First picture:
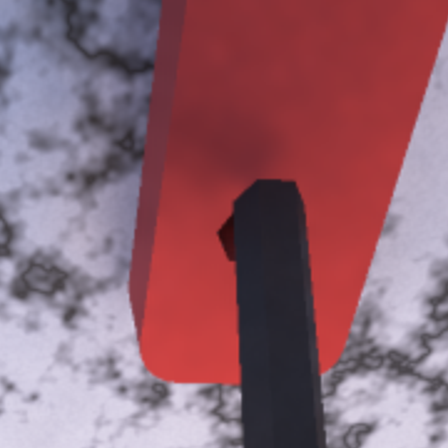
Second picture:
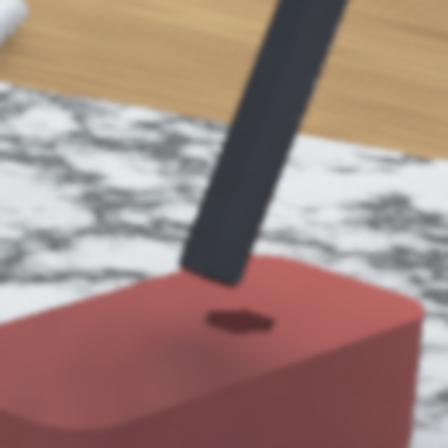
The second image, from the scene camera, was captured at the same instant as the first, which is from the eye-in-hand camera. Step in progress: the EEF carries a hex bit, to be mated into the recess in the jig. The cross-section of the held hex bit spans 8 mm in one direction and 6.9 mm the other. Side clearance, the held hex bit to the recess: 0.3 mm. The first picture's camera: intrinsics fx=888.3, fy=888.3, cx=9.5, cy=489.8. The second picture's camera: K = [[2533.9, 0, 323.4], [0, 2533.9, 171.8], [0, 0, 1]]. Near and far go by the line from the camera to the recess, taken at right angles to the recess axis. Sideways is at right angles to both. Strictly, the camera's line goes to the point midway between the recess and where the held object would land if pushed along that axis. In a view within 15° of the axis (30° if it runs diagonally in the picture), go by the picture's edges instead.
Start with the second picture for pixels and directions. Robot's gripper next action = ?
Swing the hex bit's back end 16.3° left and 13.7° closer to the camera, pivoting on its leading end. Shift the hex bit 4 mm right and 6 mm farther from the camera. Then guide it straight in.
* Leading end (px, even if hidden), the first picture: (268, 200)
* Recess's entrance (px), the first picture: (251, 233)
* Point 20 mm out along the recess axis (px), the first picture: (289, 319)
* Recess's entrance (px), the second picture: (239, 321)
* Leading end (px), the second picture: (207, 277)
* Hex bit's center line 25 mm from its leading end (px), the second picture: (292, 57)
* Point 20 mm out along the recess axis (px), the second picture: (254, 144)
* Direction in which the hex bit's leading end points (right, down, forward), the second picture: [-0.36, 0.93, 0.02]
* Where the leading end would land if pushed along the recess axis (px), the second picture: (202, 337)
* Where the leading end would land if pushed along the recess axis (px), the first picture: (256, 175)
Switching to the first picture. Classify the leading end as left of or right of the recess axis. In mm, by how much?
Right, 3 mm
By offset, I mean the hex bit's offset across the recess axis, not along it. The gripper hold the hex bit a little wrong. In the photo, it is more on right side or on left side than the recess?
Right side
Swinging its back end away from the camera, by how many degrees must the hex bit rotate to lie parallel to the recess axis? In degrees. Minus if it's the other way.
-15.1
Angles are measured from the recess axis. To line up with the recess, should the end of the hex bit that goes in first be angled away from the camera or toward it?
away
